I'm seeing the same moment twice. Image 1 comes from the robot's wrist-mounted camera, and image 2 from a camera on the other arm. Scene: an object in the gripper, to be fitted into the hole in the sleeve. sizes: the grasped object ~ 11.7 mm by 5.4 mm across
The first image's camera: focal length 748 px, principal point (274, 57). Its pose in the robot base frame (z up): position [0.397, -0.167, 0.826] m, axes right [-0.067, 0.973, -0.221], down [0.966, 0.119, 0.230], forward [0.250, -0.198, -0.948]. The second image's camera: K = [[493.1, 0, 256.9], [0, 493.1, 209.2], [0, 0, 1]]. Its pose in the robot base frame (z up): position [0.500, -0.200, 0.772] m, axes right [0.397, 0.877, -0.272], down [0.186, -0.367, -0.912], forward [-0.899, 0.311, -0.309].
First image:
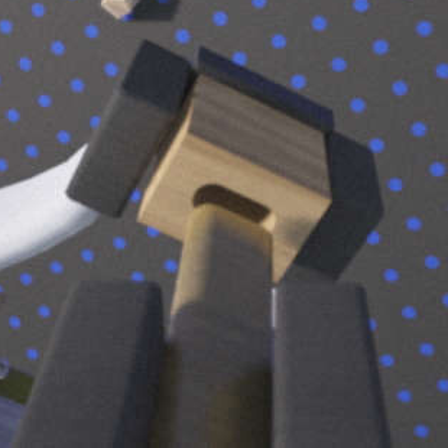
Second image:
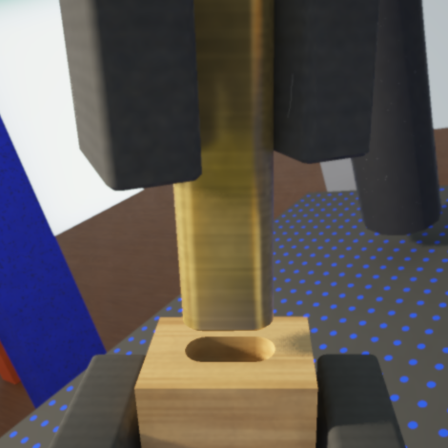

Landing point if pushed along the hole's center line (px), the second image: (229, 348)
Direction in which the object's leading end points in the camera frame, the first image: [0.00, -0.38, 0.93]
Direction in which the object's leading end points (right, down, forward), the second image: [0.01, 0.94, 0.34]
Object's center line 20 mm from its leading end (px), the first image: (221, 340)
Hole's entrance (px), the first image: (233, 211)
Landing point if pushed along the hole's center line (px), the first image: (233, 211)
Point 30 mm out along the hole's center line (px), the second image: (221, 124)
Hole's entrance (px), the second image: (230, 348)
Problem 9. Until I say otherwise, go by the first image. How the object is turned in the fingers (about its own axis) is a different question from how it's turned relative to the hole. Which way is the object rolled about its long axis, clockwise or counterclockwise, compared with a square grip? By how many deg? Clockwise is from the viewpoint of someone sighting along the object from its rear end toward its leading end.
28 degrees clockwise
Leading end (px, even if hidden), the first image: (231, 229)
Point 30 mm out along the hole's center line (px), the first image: (217, 382)
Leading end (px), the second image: (228, 321)
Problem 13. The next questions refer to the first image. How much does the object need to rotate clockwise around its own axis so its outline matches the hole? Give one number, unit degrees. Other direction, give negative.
0
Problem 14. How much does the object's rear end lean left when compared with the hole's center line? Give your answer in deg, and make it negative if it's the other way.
0
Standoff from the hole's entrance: 4.2 mm
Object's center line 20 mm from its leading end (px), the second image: (223, 173)
